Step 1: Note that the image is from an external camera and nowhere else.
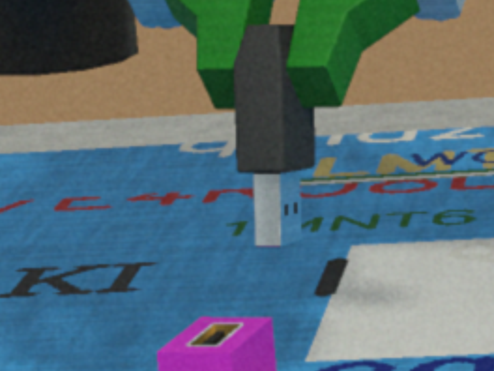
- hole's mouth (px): [215, 334]
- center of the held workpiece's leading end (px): [278, 243]
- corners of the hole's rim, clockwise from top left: [188, 345], [214, 323], [241, 324], [215, 345]
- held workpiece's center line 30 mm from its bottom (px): [274, 59]
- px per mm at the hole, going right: 6.1
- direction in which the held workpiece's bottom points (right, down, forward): [0.03, 0.99, 0.13]
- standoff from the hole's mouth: 12.6 mm
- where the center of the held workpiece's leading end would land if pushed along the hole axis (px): [285, 317]
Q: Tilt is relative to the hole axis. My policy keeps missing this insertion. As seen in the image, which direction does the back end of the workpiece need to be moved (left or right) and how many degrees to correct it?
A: Left, 4 degrees
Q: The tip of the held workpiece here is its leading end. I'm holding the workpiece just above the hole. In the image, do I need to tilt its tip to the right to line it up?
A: Yes
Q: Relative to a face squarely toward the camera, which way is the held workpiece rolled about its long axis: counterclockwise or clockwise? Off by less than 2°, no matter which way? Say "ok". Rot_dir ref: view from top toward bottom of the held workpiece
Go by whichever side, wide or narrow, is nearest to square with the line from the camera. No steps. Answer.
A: clockwise
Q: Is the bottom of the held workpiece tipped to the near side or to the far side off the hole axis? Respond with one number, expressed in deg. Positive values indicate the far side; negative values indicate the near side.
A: -10
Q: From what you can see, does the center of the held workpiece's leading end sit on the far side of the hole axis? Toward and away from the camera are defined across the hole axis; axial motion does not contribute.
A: yes
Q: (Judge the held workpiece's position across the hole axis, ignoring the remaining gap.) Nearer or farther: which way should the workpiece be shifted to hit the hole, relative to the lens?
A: Nearer
